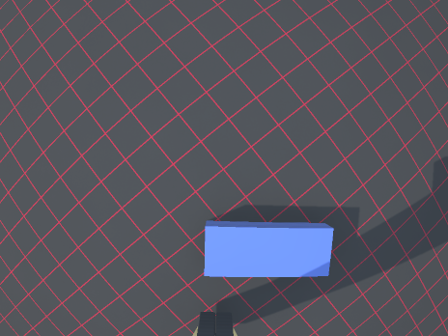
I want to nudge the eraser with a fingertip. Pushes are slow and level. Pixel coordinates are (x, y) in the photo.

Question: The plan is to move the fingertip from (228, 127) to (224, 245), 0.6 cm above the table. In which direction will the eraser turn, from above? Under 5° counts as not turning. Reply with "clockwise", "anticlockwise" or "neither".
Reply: anticlockwise
